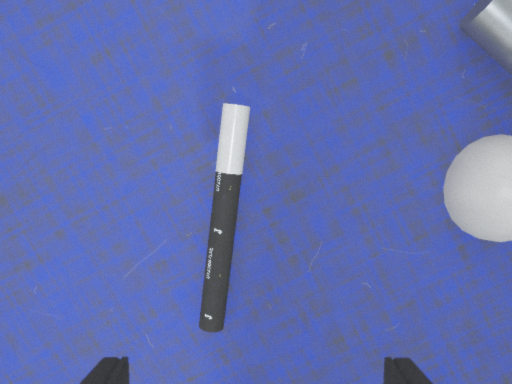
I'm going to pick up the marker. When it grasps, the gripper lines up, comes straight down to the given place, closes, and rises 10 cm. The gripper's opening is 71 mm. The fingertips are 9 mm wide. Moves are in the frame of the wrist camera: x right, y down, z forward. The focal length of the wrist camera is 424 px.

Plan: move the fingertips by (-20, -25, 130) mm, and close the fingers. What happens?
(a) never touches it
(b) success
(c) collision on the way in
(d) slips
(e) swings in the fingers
a

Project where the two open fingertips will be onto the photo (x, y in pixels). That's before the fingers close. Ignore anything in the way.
(161, 235) and (282, 235)

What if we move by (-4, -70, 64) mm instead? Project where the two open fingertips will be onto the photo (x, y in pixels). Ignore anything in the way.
(164, 147) and (329, 147)
